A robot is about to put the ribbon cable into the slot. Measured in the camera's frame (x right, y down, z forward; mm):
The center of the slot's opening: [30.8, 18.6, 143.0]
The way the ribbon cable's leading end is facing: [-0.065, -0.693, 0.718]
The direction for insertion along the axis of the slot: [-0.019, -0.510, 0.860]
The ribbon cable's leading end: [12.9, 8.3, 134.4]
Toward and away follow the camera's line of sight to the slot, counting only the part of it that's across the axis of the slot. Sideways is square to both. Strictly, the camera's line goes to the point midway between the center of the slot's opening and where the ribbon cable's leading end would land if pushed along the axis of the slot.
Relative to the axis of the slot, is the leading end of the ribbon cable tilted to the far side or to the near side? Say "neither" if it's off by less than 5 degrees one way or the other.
Near side
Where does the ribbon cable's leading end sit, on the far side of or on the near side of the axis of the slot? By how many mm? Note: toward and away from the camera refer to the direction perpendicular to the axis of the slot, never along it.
17.8 mm to the near side
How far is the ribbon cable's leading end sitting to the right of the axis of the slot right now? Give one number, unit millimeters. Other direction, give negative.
-13.5
